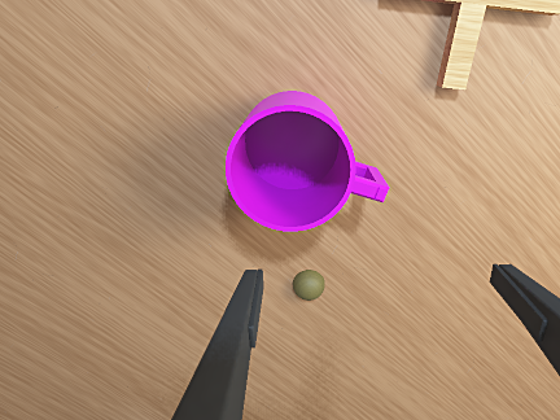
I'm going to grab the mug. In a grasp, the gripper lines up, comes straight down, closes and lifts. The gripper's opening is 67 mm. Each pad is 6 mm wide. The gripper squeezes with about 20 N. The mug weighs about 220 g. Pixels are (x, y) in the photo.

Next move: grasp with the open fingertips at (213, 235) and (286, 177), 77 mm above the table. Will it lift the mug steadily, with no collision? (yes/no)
yes
